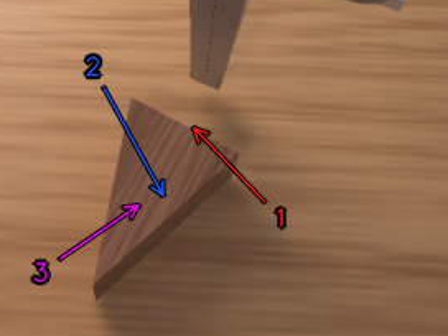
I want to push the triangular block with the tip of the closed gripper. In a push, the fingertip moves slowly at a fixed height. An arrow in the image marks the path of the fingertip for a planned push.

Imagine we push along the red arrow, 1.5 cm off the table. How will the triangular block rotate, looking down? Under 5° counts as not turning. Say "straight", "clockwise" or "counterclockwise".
counterclockwise
